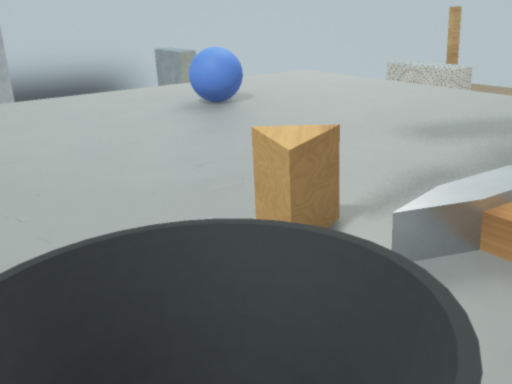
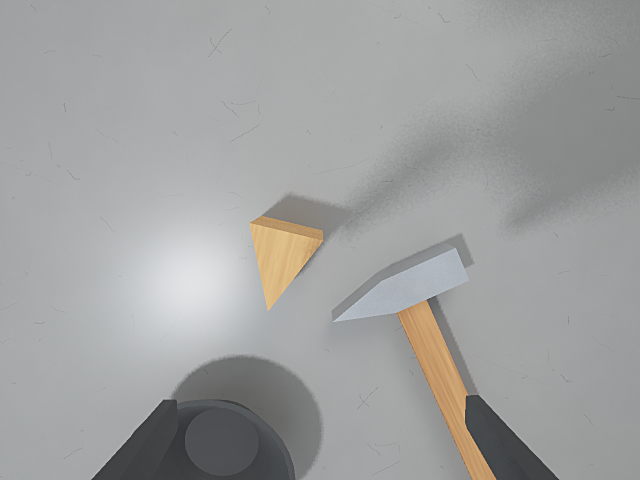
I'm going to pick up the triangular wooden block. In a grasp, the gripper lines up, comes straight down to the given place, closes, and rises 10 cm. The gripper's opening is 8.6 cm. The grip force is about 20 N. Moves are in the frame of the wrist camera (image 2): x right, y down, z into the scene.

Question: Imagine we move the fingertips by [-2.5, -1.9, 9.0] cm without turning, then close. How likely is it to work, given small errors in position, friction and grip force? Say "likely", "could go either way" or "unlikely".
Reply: unlikely

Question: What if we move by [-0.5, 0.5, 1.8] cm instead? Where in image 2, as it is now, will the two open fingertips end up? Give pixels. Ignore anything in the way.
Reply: [182, 405] and [432, 402]

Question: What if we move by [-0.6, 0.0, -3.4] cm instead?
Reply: [96, 478] and [494, 473]

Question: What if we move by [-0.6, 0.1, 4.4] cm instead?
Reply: [200, 369] and [411, 366]

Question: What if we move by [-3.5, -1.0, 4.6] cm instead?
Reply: [130, 340] and [340, 337]
